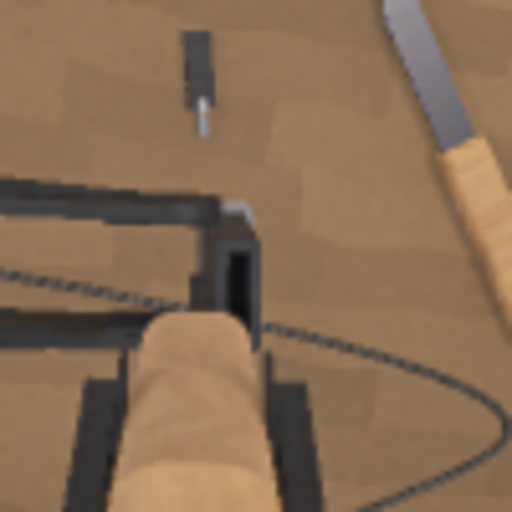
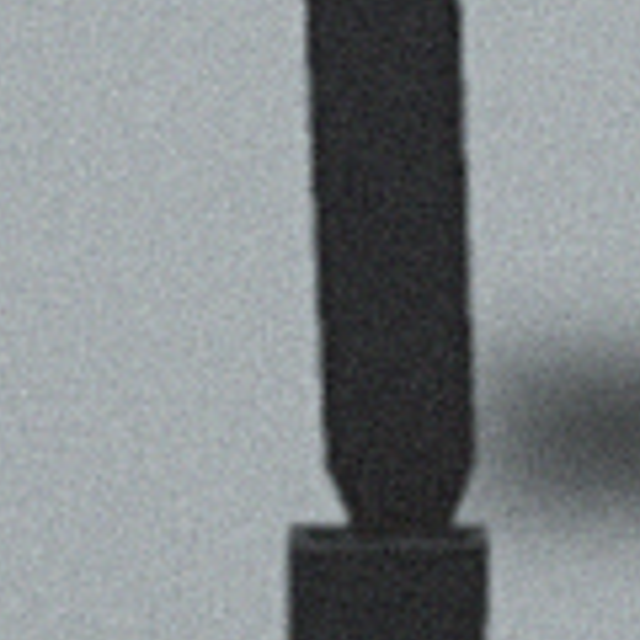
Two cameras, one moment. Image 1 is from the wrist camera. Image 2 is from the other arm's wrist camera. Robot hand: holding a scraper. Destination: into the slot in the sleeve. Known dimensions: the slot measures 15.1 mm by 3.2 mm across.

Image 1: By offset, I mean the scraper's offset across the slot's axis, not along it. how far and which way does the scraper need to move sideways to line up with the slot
7 mm right
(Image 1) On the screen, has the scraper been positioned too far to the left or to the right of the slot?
It has been positioned too far to the left.
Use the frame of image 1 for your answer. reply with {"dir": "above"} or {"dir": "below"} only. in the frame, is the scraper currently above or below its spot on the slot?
{"dir": "below"}
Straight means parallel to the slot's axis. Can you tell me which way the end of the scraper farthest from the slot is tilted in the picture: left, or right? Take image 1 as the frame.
Left
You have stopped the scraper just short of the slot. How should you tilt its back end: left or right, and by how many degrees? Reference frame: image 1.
Right, 3°
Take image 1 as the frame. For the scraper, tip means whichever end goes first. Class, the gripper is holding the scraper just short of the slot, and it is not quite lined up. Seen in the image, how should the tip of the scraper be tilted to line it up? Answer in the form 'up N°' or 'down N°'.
up 2°
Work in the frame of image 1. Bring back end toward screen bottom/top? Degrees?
Toward screen bottom, 2°
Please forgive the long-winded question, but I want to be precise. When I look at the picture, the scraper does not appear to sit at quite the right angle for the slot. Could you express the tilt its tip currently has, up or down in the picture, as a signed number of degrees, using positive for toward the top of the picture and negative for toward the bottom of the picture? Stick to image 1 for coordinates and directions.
-2°
